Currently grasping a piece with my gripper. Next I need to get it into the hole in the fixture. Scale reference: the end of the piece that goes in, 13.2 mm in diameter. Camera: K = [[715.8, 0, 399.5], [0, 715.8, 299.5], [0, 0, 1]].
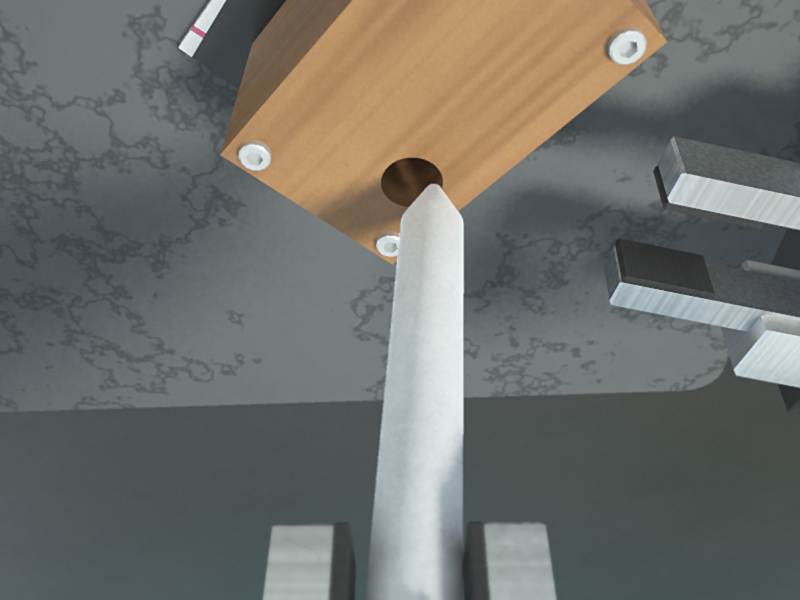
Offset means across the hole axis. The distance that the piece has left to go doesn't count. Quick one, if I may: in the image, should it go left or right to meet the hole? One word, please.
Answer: left
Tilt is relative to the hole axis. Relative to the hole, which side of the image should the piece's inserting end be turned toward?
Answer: Left
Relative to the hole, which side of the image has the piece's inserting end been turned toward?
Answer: Right
